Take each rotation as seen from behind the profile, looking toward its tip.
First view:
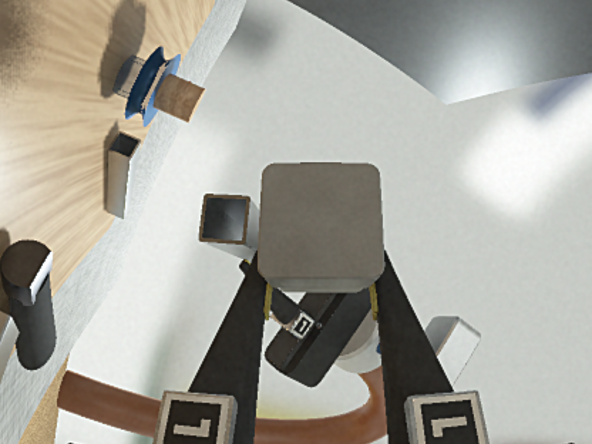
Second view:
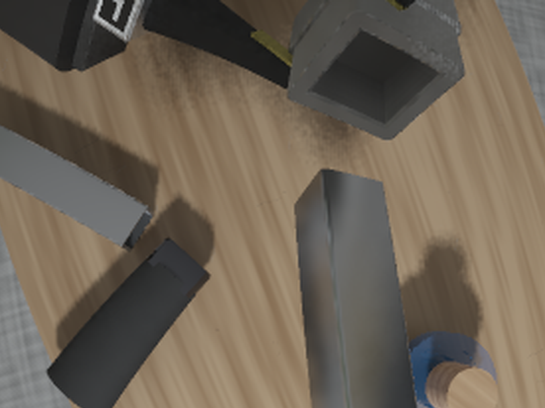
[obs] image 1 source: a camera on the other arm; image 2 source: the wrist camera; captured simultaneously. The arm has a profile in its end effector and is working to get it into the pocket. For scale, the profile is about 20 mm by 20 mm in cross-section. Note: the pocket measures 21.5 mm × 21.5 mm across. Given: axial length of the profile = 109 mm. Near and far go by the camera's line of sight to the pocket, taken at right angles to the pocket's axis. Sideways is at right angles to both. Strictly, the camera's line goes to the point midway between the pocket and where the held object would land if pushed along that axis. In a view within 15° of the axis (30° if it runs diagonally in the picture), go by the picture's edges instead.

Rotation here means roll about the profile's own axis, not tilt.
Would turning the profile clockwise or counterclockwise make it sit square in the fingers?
Counterclockwise
